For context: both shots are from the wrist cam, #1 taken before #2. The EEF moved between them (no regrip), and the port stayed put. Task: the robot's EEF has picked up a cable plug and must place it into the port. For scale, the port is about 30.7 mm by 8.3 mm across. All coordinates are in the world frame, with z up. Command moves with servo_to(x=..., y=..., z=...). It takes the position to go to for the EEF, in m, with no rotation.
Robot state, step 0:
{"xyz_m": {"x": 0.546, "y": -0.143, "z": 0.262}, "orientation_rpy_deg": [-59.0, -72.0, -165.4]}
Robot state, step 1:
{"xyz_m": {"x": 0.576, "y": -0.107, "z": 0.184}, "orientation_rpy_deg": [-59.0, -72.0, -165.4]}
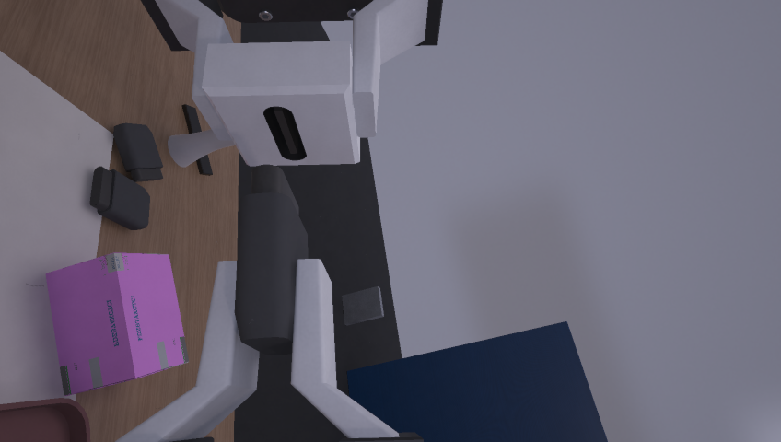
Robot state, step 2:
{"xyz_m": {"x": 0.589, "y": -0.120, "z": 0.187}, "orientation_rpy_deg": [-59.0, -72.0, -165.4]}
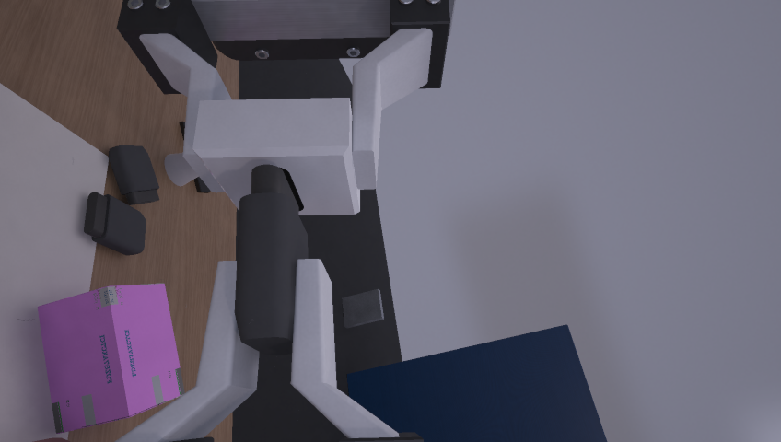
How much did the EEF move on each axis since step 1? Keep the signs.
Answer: {"x": 0.013, "y": -0.013, "z": 0.003}
